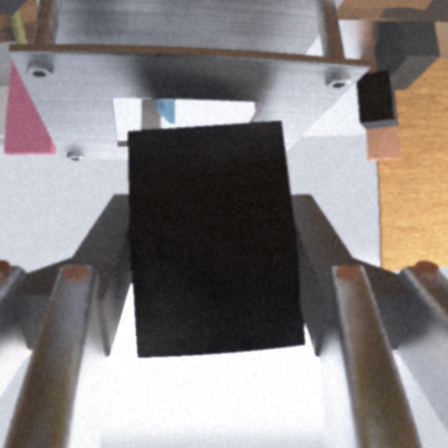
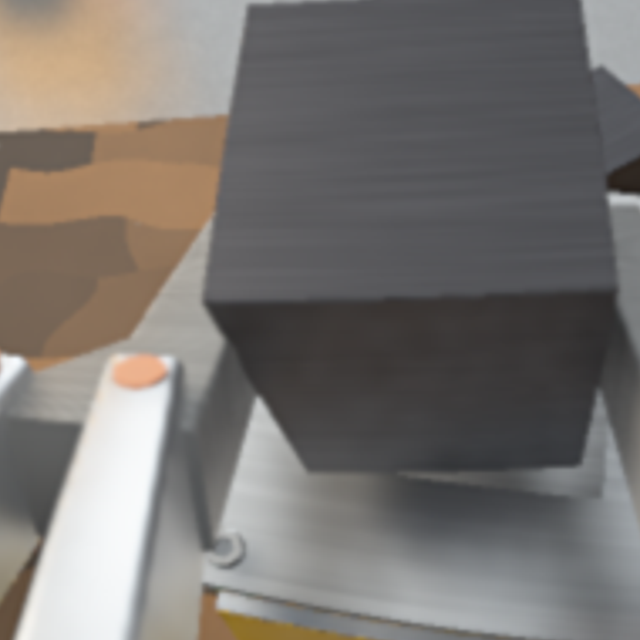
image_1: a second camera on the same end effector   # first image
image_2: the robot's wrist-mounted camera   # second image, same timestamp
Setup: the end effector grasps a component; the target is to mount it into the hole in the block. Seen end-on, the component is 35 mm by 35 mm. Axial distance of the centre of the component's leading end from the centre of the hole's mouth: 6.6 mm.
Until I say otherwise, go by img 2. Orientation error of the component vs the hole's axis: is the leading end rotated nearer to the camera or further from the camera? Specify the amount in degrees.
further, 0.8 deg
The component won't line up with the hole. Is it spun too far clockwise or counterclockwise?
It's spun 9.2° too far counterclockwise.
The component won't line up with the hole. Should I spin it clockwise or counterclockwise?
Spin it 9.2° clockwise.
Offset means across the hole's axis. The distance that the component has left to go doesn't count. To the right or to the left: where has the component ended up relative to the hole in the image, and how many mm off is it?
To the left, 5.9 mm
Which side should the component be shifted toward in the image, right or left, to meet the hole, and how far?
Right, 5.9 mm
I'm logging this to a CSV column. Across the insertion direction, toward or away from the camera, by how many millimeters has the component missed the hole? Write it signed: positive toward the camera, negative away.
0.8
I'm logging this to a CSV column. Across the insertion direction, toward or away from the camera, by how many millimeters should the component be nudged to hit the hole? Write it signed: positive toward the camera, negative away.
-0.8
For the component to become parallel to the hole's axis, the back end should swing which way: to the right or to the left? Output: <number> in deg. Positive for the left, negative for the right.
-2.3
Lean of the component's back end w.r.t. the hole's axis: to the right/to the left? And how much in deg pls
left, 2.3 deg
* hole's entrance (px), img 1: (182,127)
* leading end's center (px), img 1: (205,149)
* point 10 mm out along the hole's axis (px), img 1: (183,163)
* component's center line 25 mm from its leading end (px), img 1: (212,245)
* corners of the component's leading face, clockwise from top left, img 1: (127,130), (281,119), (265,163), (148,171)
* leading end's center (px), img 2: (442,350)
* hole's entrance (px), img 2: (485,363)
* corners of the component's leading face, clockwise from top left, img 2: (322,243), (563,234), (581,467), (308,474)
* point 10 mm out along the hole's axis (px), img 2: (487,333)
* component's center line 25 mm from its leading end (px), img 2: (429,261)
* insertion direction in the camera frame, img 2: [0.03, 0.63, 0.77]
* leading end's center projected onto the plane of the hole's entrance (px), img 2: (443,369)
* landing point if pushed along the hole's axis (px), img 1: (205,125)
